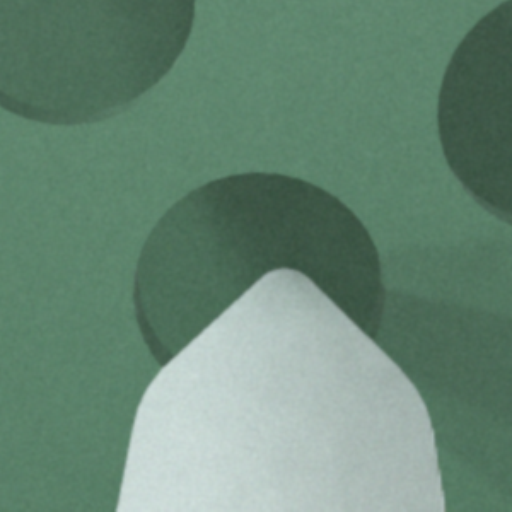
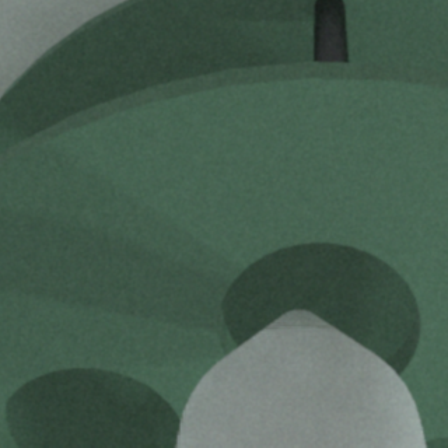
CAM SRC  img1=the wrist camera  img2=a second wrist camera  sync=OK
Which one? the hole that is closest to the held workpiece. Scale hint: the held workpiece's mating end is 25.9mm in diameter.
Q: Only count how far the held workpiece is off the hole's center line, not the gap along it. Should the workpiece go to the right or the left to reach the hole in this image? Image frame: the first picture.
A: The left
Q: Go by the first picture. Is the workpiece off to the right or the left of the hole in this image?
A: The right
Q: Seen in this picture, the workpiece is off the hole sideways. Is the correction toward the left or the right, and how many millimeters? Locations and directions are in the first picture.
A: Toward the left, 2.7 mm
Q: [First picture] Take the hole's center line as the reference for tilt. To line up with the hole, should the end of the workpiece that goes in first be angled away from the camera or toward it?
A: away
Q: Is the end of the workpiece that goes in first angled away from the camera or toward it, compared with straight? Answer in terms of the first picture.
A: toward
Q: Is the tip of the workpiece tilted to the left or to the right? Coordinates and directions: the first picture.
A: The tip is tilted to the right.
